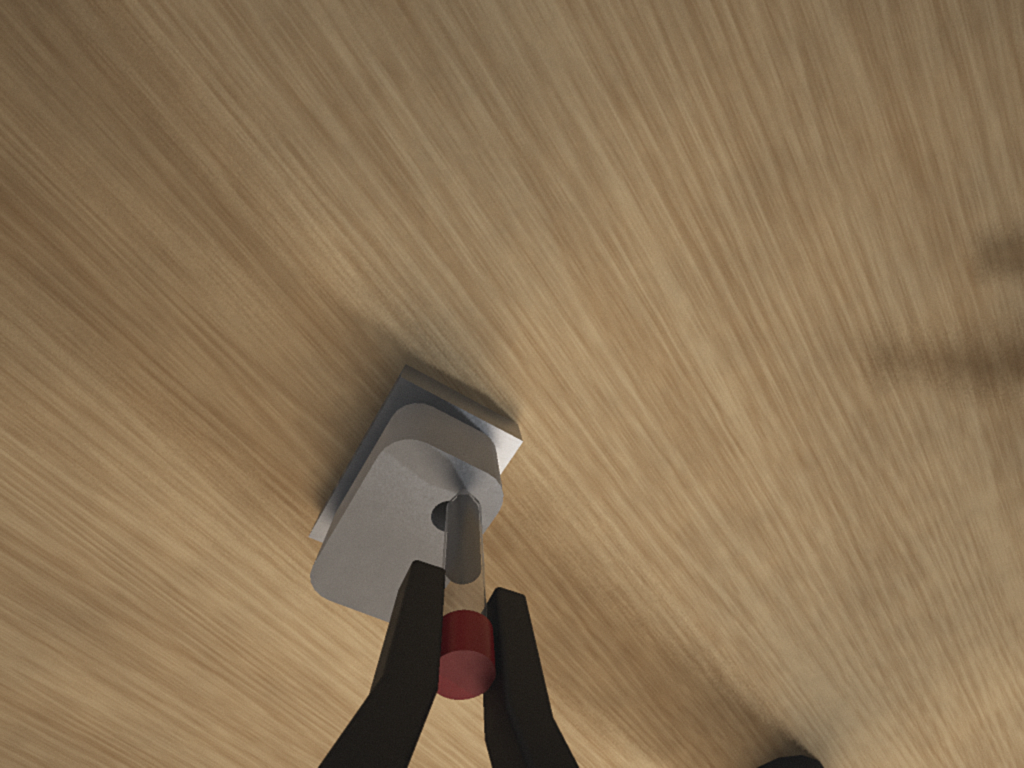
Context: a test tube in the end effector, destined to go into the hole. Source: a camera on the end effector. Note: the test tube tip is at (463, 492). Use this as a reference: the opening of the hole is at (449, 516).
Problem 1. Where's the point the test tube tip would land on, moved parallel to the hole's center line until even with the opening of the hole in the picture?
(463, 492)
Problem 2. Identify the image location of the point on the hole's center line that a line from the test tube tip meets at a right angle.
(449, 516)
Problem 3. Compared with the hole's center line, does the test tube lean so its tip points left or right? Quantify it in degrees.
Right, 1 degree
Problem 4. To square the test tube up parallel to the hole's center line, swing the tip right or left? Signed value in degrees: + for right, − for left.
-1
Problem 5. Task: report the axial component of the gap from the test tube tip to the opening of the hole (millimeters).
0.2 mm
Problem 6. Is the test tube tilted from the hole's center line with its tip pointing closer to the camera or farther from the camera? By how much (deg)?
Farther, 1 degree
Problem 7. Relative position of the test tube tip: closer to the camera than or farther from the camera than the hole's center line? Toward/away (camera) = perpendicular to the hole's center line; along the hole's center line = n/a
Closer
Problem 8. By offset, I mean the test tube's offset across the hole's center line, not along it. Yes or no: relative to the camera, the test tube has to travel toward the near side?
No
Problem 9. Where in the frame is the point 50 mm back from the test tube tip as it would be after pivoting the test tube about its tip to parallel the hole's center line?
(465, 610)
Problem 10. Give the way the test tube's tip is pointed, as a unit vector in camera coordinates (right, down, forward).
[-0.09, -0.33, 0.94]
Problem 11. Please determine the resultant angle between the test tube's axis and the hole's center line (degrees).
1 degree
